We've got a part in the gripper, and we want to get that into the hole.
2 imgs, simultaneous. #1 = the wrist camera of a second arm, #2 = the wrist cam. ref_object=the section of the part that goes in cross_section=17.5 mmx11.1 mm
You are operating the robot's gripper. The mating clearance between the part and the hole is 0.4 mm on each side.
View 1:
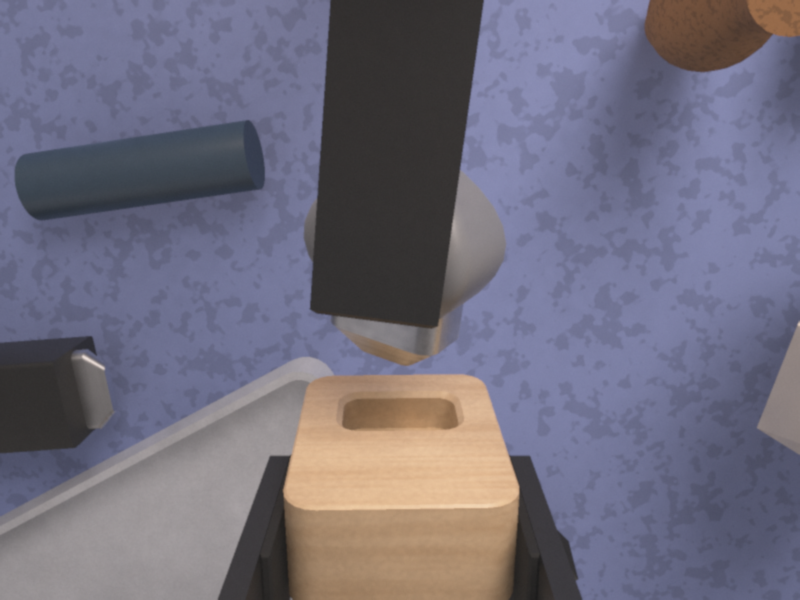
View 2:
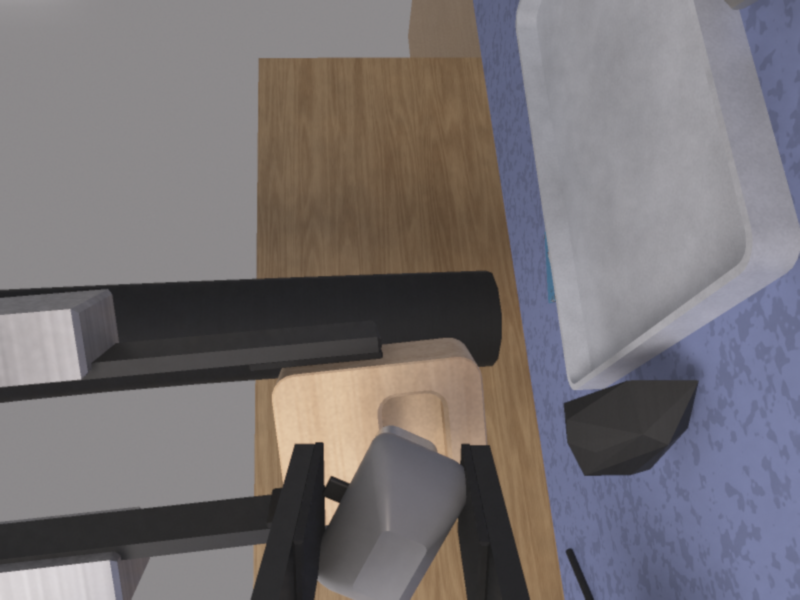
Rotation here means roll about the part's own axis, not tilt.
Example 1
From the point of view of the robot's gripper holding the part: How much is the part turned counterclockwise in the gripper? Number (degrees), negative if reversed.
-25
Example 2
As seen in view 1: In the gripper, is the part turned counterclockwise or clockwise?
clockwise
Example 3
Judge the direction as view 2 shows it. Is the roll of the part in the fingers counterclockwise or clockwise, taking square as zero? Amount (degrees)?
clockwise, 25°
